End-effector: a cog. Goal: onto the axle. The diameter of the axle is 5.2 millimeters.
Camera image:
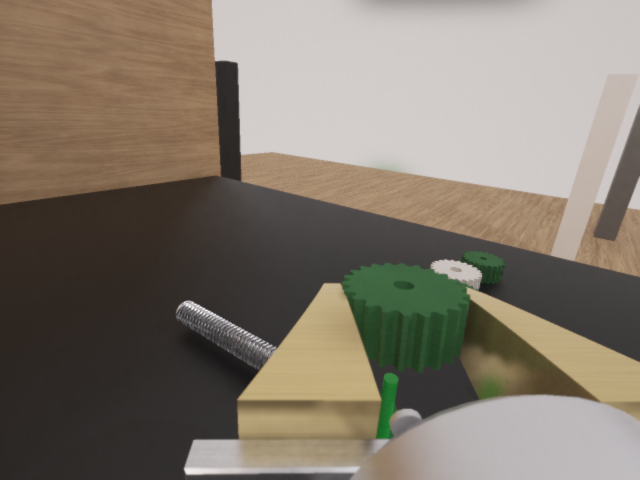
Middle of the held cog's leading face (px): (399, 333)
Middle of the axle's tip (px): (391, 378)
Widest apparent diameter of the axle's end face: 15 px
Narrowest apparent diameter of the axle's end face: 10 px
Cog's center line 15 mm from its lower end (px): (403, 293)
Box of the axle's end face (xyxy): [383, 373, 398, 383]
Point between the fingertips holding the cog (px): (392, 301)
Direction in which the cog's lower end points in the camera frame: [-0.02, 0.95, 0.30]
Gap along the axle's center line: 2.03 cm
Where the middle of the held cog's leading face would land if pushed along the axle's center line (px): (391, 380)
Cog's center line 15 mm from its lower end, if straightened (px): (405, 294)
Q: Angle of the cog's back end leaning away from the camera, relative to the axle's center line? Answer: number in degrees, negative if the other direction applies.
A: 3
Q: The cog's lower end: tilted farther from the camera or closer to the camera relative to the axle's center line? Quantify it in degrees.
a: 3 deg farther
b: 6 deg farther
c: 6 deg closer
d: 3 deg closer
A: d
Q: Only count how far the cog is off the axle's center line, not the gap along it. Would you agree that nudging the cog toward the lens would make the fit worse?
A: Yes
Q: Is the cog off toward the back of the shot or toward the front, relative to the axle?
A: Toward the front
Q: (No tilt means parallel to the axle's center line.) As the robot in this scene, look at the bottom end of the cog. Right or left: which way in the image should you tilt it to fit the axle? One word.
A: left
